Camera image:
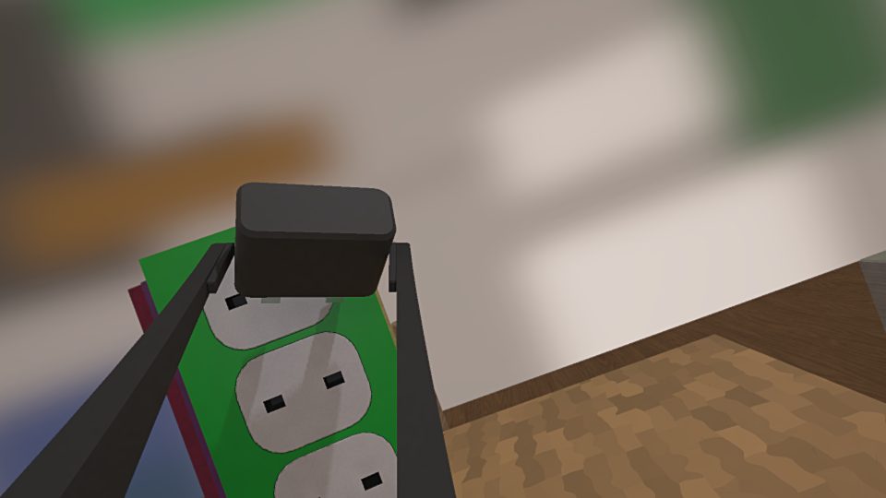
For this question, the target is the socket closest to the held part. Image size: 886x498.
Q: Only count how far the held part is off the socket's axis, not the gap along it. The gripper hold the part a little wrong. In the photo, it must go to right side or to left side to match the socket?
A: Left side

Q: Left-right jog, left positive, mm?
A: 12.8 mm

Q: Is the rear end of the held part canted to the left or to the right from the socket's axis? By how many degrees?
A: 8 deg right

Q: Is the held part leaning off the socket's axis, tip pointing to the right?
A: No

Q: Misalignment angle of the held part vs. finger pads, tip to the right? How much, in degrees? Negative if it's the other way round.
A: -12

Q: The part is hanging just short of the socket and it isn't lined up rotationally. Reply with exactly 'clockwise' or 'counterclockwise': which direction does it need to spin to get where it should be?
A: counterclockwise

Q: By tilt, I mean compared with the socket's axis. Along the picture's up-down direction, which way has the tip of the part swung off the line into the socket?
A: Downward

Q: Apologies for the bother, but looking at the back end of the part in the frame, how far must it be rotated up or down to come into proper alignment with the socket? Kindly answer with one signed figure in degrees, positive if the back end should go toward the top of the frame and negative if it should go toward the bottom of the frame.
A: -33°

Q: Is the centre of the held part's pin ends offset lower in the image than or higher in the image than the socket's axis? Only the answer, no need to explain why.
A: Lower

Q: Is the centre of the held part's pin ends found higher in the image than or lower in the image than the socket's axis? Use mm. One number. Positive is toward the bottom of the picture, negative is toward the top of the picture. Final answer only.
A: 3.2
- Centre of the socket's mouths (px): (266, 290)
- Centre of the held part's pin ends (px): (302, 299)

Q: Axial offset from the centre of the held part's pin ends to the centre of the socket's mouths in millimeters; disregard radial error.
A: Hard to tell when looking along the axis: about 0 to 18 mm. A look from the side would settle it.
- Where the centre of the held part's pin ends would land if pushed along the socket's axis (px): (303, 298)
